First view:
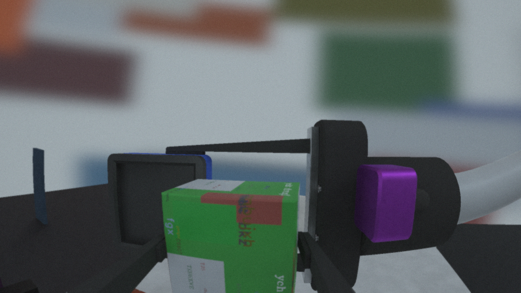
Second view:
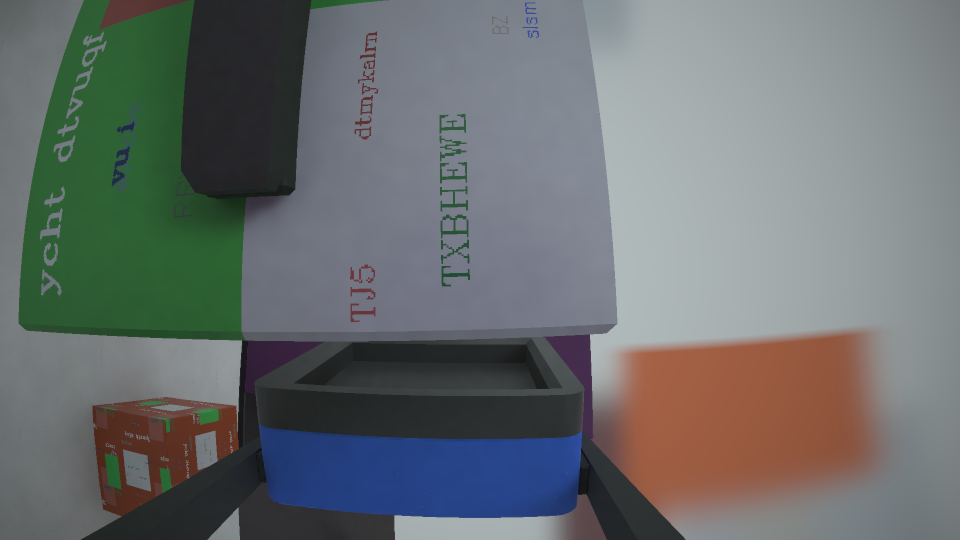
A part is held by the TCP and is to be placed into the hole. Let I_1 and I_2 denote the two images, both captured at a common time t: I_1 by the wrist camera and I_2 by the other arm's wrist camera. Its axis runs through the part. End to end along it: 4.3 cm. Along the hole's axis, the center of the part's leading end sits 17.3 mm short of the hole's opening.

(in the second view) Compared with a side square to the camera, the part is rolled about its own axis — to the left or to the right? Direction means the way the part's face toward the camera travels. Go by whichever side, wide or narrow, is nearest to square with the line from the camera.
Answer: left
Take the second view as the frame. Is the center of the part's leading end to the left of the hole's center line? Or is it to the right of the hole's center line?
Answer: left
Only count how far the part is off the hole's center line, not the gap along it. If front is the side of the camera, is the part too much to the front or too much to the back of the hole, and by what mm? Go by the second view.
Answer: Too much to the front, 65.7 mm.
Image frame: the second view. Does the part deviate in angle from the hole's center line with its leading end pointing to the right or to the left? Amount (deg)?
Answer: 0.2° right
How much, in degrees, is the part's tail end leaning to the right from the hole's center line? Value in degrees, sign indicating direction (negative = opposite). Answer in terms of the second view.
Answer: -0.2
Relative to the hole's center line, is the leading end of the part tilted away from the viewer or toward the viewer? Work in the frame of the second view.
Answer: toward
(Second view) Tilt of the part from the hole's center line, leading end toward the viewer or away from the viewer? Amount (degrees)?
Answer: 9.0° toward
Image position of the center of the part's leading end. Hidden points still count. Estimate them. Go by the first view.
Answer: (247, 230)
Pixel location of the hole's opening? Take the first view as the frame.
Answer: (152, 208)
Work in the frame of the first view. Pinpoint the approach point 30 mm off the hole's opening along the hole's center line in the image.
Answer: (131, 219)
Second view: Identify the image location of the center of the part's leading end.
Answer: (336, 336)
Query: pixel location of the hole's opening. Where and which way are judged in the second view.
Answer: (428, 357)
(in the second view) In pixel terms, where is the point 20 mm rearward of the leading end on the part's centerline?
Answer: (338, 195)
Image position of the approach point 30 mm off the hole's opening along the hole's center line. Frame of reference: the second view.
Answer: (427, 250)
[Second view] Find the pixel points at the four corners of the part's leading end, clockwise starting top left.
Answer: (26, 330), (525, 331), (606, 333), (247, 334)
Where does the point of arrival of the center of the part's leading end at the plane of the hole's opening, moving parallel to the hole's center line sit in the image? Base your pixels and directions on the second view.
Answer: (344, 452)
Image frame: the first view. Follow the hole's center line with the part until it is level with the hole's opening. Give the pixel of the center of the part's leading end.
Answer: (249, 221)
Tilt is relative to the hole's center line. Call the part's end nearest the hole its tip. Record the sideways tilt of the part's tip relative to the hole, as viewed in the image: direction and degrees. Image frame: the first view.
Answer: Right, 8.9°
